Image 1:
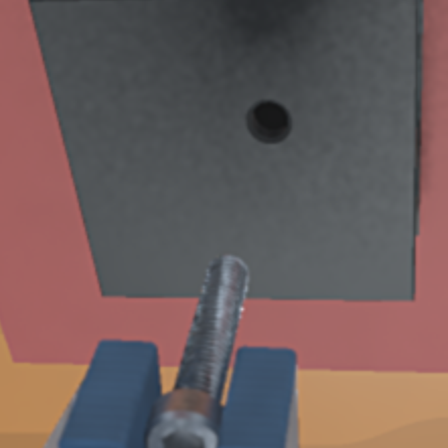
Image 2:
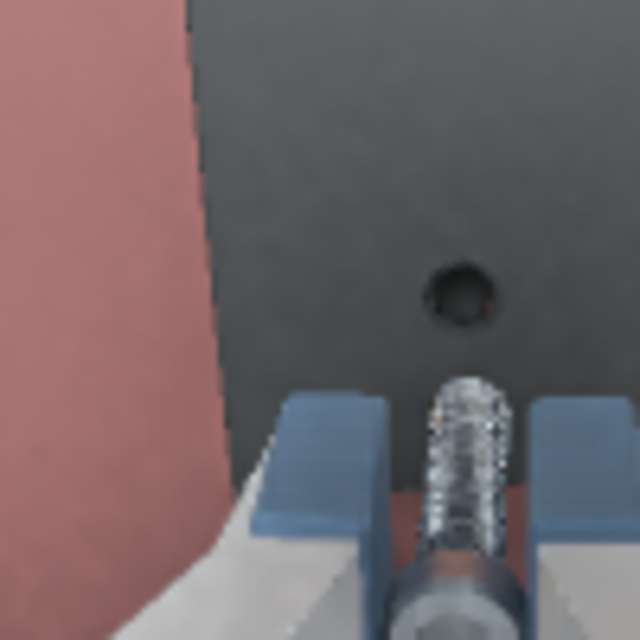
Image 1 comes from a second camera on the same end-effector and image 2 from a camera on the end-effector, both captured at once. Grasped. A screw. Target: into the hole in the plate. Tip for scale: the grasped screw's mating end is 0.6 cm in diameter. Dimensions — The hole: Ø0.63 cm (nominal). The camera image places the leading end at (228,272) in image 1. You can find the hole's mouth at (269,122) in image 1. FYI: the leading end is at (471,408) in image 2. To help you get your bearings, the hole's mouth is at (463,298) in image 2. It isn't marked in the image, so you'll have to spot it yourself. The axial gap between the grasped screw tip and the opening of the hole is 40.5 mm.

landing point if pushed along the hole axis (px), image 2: (462,270)
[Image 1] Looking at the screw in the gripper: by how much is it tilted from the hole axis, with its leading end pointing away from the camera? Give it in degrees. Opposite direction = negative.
5
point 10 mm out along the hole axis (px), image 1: (259,150)
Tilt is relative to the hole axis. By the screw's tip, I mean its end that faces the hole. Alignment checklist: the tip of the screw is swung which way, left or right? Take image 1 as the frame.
left
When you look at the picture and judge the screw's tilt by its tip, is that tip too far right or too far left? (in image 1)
The tip is too far left.
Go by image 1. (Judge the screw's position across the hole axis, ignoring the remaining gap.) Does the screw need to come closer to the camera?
Yes.
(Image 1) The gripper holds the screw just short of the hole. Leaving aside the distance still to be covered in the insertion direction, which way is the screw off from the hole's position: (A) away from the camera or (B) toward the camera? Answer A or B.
A
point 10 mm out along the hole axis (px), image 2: (465,328)
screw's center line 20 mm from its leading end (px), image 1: (208,353)
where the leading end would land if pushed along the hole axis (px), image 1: (270,138)
